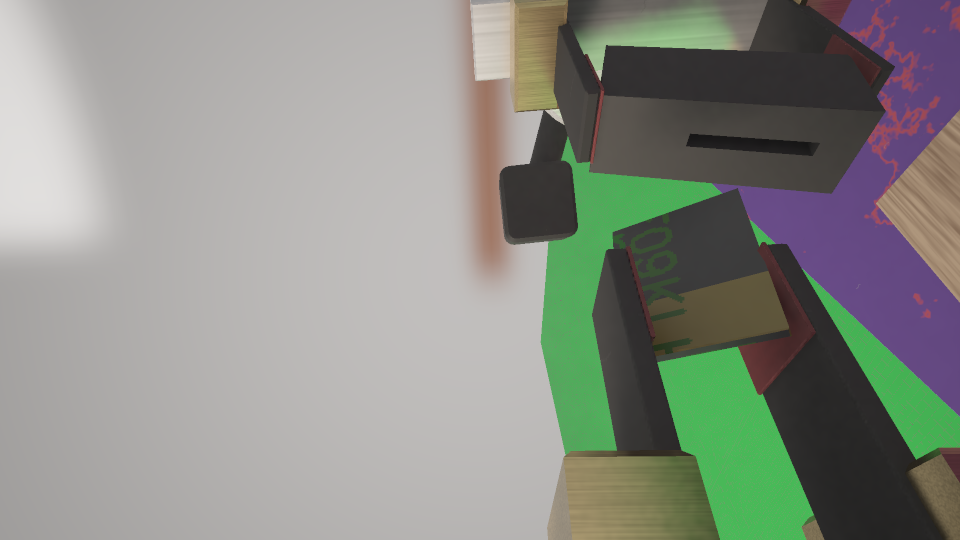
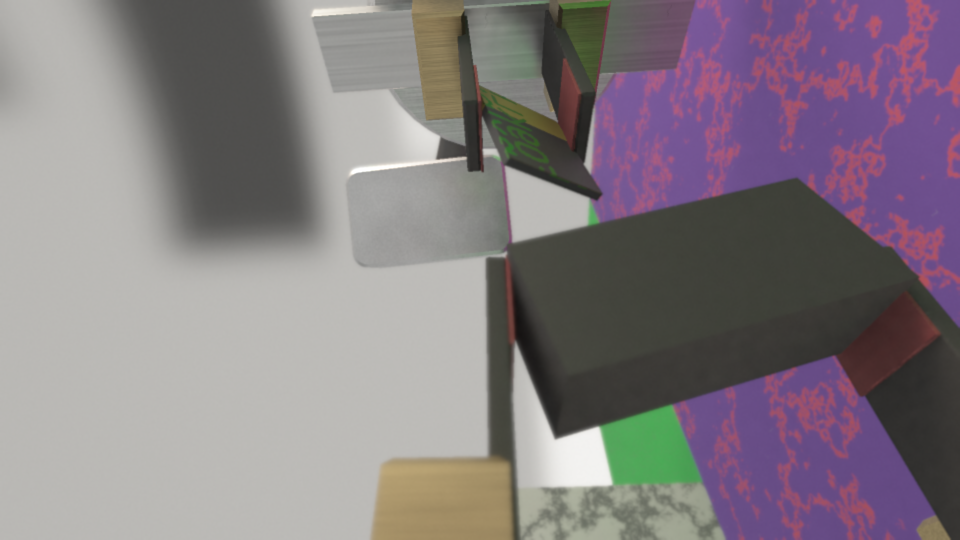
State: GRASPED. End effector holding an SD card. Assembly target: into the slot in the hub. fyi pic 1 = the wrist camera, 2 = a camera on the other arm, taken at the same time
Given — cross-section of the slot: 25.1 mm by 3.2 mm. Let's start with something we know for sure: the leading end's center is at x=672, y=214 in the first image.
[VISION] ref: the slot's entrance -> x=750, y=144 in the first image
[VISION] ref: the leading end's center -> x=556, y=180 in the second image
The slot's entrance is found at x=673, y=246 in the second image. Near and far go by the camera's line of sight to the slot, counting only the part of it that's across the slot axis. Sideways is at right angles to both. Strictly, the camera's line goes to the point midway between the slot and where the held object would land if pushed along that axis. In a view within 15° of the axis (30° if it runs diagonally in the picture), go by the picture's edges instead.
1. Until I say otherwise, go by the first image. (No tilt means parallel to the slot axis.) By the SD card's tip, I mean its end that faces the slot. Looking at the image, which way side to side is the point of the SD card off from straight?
Left
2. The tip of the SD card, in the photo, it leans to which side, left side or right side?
left
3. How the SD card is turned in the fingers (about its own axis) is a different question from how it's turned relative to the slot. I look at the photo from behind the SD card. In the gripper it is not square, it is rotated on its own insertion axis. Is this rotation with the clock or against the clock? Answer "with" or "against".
against
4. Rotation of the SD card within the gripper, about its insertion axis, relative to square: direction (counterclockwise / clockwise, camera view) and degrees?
counterclockwise, 32°
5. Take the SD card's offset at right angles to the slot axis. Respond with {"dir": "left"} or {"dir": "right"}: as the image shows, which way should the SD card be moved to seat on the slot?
{"dir": "right"}
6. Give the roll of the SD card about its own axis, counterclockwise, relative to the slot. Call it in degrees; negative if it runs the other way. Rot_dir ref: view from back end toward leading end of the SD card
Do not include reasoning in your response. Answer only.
32
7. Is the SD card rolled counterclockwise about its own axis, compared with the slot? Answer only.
Yes
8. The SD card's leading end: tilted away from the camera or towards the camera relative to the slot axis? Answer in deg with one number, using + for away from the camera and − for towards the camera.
0
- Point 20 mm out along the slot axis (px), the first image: x=767, y=206
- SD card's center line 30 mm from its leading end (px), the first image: x=697, y=339
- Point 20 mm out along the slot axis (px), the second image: x=622, y=182
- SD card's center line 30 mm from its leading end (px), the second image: x=517, y=110
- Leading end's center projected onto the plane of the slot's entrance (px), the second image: x=600, y=247
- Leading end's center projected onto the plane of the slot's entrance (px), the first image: x=668, y=156
